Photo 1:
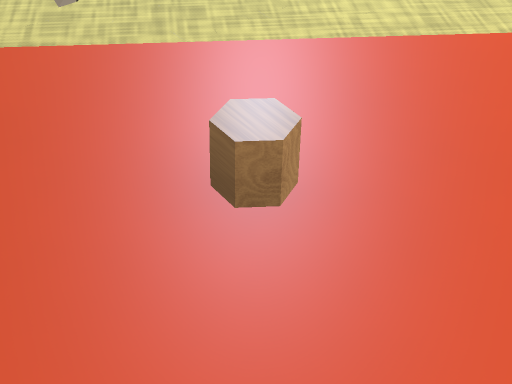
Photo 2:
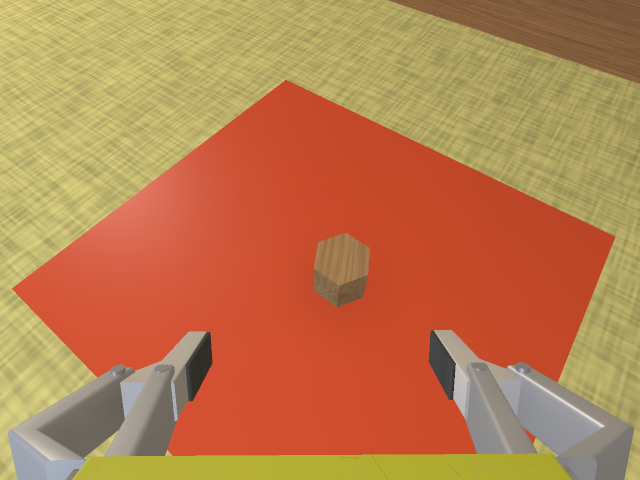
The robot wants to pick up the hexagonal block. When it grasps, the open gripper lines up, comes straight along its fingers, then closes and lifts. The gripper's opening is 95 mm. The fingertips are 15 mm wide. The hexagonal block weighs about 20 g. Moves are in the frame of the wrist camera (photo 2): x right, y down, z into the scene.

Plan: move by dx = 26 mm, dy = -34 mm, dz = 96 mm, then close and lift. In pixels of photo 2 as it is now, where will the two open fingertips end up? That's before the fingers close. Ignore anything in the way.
(289, 258) and (426, 257)

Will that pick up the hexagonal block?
Yes.

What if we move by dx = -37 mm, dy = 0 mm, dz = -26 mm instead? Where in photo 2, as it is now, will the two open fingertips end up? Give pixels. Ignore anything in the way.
(92, 367) and (350, 365)

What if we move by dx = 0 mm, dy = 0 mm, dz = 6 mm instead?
(215, 343) and (425, 342)

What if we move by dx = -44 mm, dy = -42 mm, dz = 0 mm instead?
(111, 252) and (328, 251)

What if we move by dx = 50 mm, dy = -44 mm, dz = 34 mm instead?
(325, 245) and (506, 244)

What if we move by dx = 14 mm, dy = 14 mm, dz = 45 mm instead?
(260, 349) and (431, 348)

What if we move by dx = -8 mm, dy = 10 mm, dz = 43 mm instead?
(219, 343) and (391, 342)

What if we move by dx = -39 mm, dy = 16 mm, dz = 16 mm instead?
(140, 371) and (338, 370)
